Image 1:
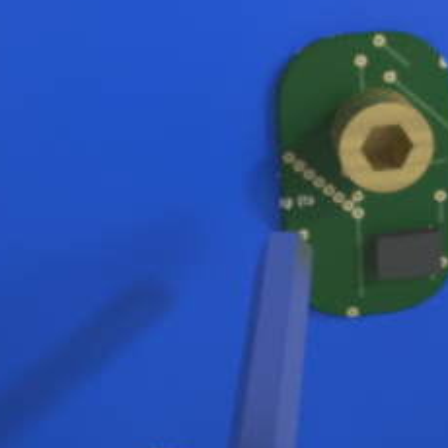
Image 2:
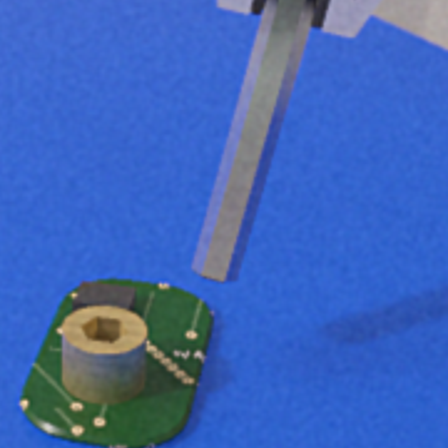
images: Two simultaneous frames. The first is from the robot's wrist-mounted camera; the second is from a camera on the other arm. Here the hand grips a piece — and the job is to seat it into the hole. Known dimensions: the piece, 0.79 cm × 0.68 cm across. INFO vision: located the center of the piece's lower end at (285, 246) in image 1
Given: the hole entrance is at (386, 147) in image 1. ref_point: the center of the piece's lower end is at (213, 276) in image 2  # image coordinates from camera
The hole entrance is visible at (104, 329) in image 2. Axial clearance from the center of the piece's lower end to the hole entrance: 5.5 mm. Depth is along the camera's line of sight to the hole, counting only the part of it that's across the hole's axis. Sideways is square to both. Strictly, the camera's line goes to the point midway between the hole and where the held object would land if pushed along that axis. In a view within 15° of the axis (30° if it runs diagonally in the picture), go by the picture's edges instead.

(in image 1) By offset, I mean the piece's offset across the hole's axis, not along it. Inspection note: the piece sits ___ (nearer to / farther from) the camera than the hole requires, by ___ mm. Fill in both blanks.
Farther from, 7 mm
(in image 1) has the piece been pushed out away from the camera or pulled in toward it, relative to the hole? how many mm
pushed out away from the camera, 7 mm
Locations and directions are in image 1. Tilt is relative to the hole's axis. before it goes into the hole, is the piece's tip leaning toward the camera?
yes
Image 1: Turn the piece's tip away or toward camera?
away
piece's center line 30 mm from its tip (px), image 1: (266, 400)
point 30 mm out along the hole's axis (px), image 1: (429, 212)
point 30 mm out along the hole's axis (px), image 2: (107, 174)
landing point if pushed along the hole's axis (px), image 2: (211, 303)
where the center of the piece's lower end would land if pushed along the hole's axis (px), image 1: (283, 233)
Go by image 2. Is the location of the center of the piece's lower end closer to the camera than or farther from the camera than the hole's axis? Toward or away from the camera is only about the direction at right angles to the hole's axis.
farther
